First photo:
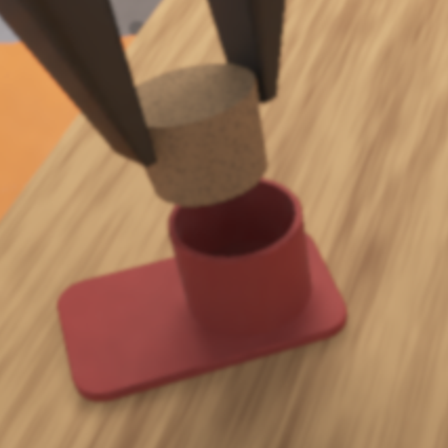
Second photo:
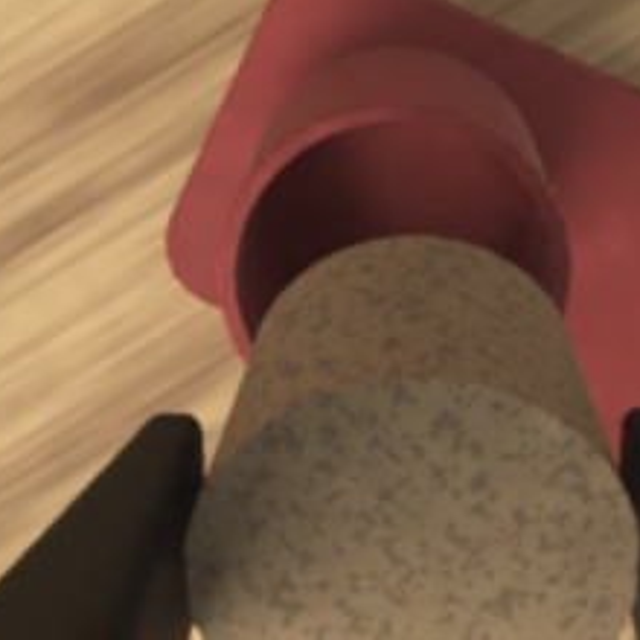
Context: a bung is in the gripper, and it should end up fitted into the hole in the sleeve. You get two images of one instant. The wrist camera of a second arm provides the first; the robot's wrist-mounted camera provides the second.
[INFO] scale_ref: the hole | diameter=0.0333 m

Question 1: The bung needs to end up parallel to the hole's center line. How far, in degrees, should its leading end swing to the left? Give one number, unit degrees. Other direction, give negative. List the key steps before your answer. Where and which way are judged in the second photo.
Leading end at [413, 379]
20 mm back along its center line: [413, 548]
If it were straight, that would be at [416, 509]
The difference has a component of 3.1 px to the left
At about 12.98 px/mm, that's 3.1 / 12.98 = 0.2 mm
Its tail end leans asin(0.2 / 20) = 1° that way, so its leading end points to the right
So: 1

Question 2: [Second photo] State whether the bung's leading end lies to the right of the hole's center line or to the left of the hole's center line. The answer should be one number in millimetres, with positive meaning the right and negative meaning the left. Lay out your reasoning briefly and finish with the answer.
Leading end at [413, 379], hole at [395, 276]
Gap along the axis ≈ 12.0 mm
Pushed straight in, it lands at [411, 321]
Its miss has a component of 16.0 px to the right
Scale that way ≈ 9.61 px/mm
Offset = 16.0 / 9.61 = 1.7 mm
So: 1.7

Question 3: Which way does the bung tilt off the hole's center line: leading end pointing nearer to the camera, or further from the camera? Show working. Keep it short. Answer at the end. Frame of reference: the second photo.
If it were straight, the bung would be seen about 28° from end-on
It's seen about 38° from end-on
Its tail end leans 38 - 28 = 10° further from the camera, so its leading end points nearer to the camera
So: nearer

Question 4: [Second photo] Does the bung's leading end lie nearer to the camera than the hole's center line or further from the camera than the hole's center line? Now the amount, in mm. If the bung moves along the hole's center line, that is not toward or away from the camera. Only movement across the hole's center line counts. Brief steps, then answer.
The second photo: leading end at [413, 379], hole at [395, 276]
The first photo: leading end at [210, 174], hole at [235, 216]
Let g be the gap along the axis, d the offset away from the second photo's camera, and s the offset to the right in the second photo
s ≈ 1.7 mm
In the second photo it looks 9.3 mm out along the axis: 0.4 g + 0.92 d - 0.02 s = 9.3
In the first photo it looks 11.5 mm out along the axis: 0.79 g + 0.51 d - 0.33 s = 11.5
Solving: g = 12.1 mm, d = 4.9 mm
So: further, 4.9 mm
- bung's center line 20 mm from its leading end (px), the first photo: [189, 102]
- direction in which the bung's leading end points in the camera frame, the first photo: [0.14, 0.73, 0.67]
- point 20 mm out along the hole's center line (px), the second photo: [394, 371]
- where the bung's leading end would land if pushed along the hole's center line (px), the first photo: [218, 211]
